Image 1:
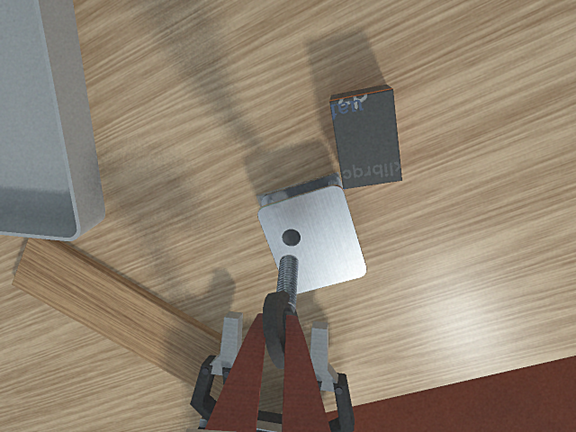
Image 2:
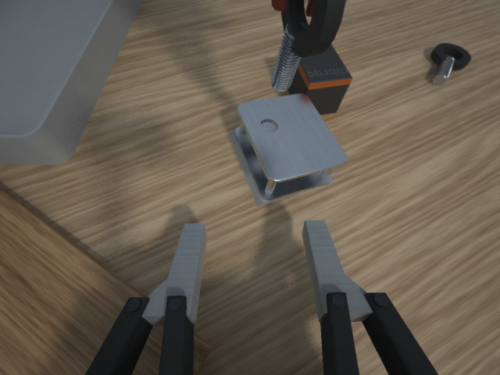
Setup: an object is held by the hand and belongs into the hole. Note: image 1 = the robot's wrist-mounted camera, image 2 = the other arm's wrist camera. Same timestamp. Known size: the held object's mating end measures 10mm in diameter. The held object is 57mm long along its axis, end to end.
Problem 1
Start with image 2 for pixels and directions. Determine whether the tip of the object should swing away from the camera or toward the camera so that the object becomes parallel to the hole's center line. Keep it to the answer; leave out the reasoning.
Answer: toward
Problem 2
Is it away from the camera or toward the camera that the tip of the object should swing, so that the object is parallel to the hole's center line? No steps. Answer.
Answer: toward
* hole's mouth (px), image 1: [291, 237]
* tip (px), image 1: [289, 261]
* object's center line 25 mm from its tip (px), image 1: [285, 299]
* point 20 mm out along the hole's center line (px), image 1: [289, 252]
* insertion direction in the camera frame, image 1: [0.04, -0.36, 0.93]
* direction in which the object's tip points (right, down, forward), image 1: [0.07, -0.61, 0.79]
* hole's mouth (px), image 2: [269, 125]
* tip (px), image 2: [280, 83]
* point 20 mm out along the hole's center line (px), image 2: [276, 98]
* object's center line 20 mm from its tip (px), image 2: [291, 51]
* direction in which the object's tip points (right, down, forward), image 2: [-0.09, 0.21, 0.97]
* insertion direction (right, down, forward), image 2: [-0.12, 0.48, 0.87]
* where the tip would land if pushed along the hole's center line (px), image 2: [269, 125]
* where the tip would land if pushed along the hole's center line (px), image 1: [291, 237]
